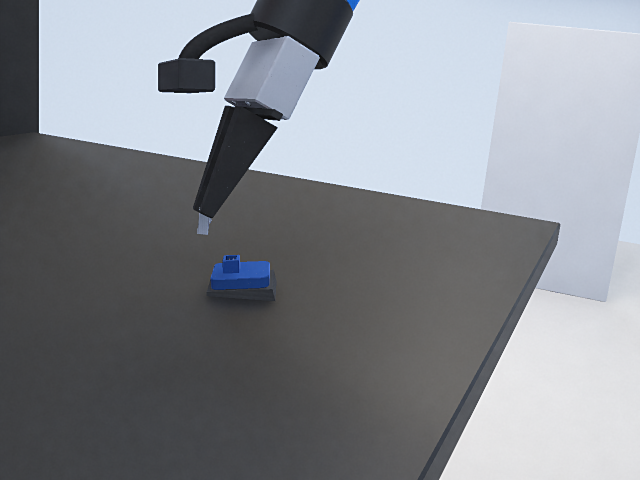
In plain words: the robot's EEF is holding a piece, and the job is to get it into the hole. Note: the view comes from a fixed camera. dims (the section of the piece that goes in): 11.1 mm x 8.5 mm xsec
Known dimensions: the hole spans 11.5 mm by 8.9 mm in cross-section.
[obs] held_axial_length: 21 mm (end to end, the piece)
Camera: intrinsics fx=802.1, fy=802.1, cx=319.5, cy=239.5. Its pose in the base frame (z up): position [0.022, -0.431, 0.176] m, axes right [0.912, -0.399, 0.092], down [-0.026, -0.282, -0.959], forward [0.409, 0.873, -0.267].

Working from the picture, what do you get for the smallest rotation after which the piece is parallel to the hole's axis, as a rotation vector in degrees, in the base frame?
[-1, -10, 0]

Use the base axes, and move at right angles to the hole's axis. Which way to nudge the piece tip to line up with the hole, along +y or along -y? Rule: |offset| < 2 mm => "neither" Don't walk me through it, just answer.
-y

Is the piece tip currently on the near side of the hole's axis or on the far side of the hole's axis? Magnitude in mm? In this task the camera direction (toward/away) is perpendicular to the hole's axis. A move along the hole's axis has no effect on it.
Unclear from this view: probably between 8.0 mm to the far side and 20.0 mm to the far side. A closer look or another angle would help.

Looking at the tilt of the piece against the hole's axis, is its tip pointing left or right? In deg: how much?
Left, 10°

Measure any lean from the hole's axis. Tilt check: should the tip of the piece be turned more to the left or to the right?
right

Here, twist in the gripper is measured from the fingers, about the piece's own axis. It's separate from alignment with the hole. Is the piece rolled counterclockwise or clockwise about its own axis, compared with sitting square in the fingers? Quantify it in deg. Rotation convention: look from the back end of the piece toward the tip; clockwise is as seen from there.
Unclear from this view: somewhere between 48° clockwise and 14° clockwise. I'd look again from closer, or from another side.

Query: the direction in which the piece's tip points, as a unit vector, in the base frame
[-0.05, -0.02, -1.00]

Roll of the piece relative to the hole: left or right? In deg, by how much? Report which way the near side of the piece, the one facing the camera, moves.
Hard to tell from this view: somewhere between 20° left and 14° right. I'd look again from closer, or from another side.
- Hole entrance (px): (231, 257)
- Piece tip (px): (202, 232)
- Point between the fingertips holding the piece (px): (202, 214)
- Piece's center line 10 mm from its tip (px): (204, 220)
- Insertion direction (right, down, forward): [0.03, 0.96, 0.27]
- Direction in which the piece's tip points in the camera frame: [-0.13, 0.97, 0.23]
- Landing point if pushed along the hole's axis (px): (204, 253)
